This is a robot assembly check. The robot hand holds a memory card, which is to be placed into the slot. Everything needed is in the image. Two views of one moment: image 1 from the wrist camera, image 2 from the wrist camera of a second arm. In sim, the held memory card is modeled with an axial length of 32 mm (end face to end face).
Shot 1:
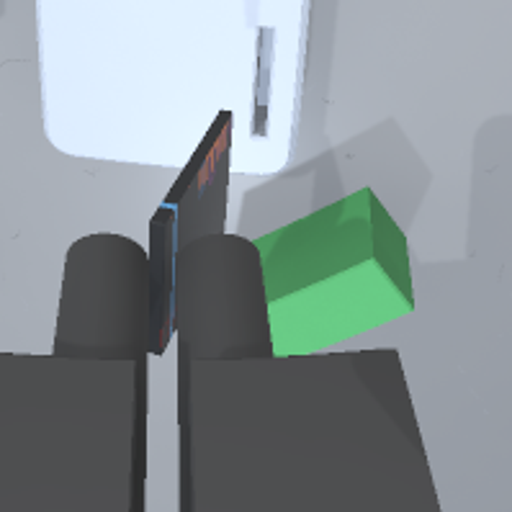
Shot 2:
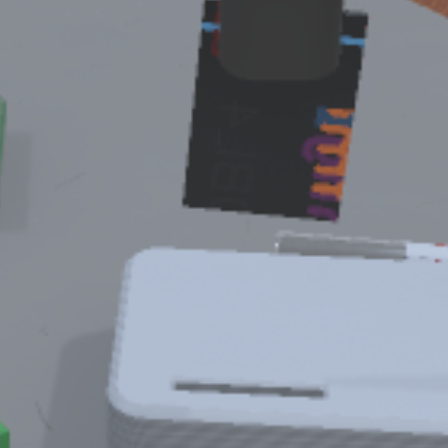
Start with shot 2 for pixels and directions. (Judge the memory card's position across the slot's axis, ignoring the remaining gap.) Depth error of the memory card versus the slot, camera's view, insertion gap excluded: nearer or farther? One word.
farther

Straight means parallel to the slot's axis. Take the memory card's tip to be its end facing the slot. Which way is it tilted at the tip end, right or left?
left

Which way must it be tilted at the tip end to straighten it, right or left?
right

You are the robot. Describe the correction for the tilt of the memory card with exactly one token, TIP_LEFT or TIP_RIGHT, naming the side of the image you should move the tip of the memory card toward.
TIP_RIGHT

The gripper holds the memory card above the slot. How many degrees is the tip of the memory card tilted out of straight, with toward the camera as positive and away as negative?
+10°
